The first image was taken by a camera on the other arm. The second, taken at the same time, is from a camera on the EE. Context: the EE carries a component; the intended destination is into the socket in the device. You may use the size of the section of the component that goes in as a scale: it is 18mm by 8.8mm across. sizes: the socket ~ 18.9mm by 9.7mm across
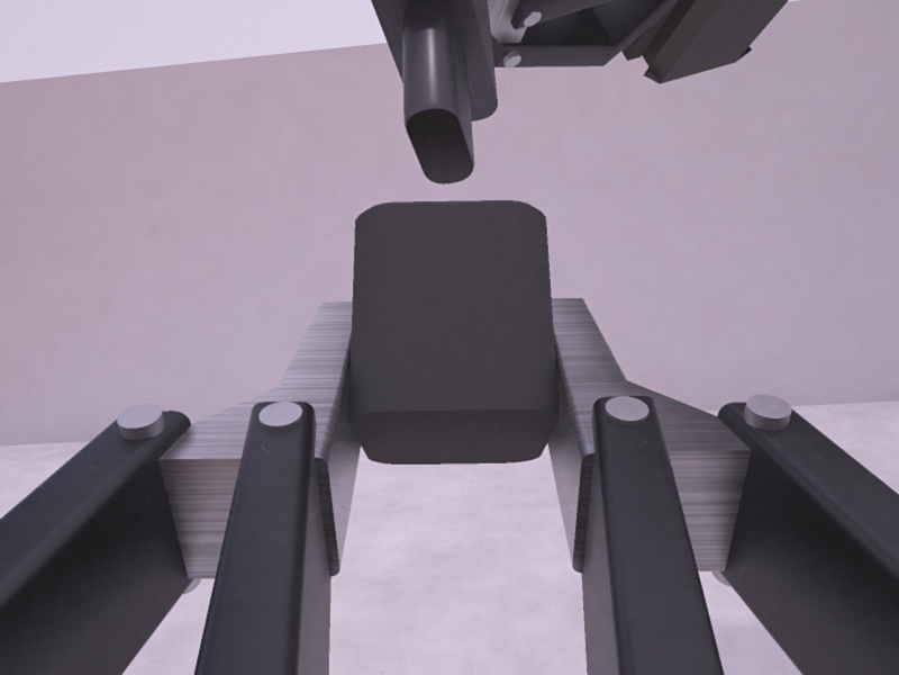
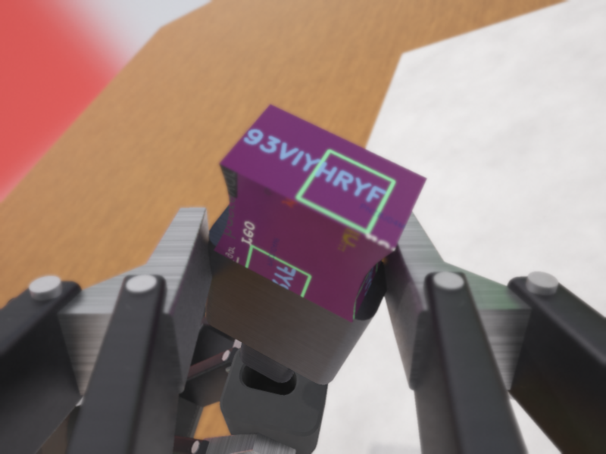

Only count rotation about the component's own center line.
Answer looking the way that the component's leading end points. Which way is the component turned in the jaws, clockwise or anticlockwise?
clockwise
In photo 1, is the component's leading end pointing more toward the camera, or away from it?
toward
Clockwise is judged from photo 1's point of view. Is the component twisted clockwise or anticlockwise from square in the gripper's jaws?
anticlockwise
